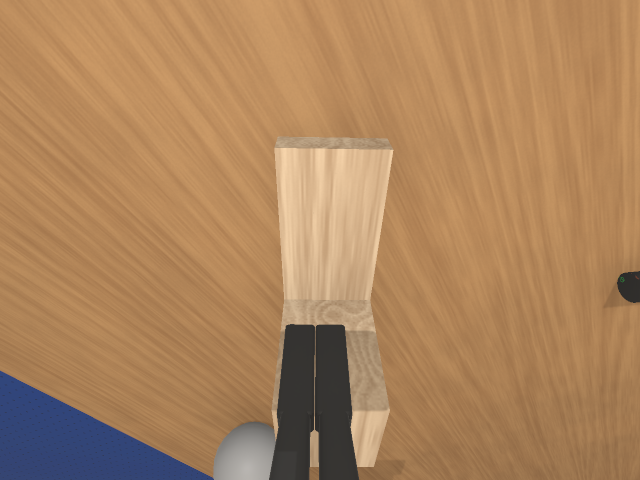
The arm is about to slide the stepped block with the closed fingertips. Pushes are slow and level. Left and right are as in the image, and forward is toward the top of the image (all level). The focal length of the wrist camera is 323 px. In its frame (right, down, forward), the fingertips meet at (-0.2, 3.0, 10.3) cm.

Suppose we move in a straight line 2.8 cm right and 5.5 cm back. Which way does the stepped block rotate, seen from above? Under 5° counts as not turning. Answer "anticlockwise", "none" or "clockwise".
clockwise
